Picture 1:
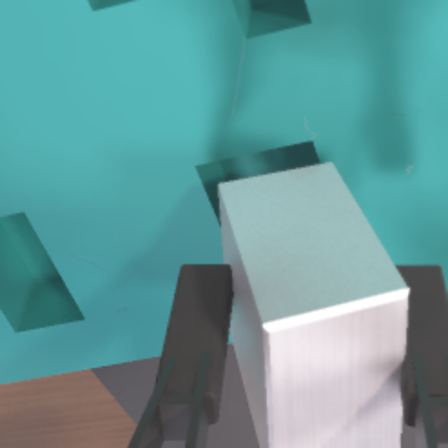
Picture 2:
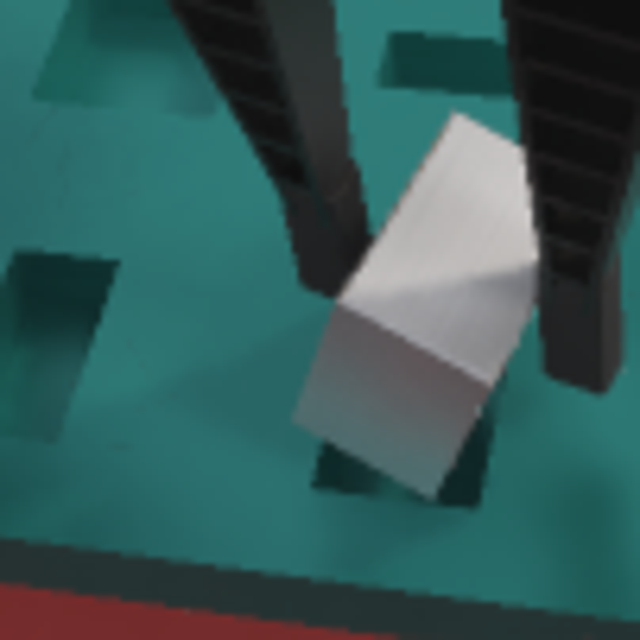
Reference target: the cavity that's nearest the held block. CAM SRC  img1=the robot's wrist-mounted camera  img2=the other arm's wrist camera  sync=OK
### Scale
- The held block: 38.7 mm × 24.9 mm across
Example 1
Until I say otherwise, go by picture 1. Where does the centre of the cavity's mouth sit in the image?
(279, 223)

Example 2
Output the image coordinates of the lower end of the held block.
(278, 244)

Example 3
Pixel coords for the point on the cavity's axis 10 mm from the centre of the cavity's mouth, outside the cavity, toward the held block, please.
(277, 255)

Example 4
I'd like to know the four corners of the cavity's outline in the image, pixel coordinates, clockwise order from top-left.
(194, 165), (312, 140), (356, 275), (249, 295)

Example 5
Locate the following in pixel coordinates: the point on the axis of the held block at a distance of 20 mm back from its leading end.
(304, 310)

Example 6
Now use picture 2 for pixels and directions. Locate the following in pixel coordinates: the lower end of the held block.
(415, 367)

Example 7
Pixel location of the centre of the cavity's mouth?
(419, 387)

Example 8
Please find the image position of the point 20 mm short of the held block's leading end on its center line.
(443, 306)

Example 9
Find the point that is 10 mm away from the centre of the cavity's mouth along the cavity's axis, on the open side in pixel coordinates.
(413, 354)

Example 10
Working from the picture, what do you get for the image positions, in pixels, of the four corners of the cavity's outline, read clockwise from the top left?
(364, 275), (521, 292), (479, 510), (310, 488)

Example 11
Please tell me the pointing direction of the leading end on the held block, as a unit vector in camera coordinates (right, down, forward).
[-0.24, 0.58, 0.78]

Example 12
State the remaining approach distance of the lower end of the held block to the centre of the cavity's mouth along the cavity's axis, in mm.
6.5 mm

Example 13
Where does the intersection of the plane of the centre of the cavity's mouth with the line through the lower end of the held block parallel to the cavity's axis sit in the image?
(419, 388)

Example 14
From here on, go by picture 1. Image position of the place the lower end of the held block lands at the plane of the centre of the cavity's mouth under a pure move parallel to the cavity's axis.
(279, 223)

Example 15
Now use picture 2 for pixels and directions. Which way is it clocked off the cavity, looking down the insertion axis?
Clockwise

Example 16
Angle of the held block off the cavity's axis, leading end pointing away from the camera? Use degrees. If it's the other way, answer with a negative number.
7

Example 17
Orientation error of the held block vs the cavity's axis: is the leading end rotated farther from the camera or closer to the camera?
farther

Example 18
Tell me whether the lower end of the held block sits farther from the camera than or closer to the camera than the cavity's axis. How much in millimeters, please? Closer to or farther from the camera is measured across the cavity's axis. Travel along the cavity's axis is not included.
0.2 mm closer

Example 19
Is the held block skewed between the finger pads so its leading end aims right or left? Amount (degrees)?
18 degrees left

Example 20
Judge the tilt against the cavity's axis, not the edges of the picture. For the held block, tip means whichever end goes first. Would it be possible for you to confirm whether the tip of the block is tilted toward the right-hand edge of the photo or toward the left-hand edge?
It is tilted toward the left-hand edge.

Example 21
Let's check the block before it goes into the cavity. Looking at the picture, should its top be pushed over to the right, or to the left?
Left

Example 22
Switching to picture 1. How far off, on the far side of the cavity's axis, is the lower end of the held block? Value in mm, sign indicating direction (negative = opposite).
0.2
